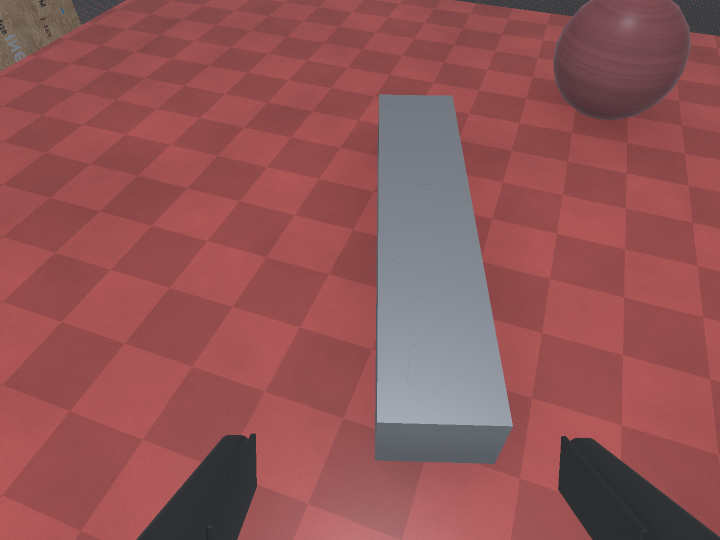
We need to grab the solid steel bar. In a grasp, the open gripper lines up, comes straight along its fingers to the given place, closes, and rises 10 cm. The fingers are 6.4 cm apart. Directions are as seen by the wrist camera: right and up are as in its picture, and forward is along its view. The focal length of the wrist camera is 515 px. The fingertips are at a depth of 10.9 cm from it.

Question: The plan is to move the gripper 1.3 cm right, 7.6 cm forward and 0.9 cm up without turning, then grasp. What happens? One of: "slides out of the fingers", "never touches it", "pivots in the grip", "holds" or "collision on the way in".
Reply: pivots in the grip

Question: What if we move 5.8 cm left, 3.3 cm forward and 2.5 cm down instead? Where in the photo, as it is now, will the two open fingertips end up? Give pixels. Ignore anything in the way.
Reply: (71, 505) and (303, 507)

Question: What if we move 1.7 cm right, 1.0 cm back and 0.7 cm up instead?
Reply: (336, 442) and (669, 445)
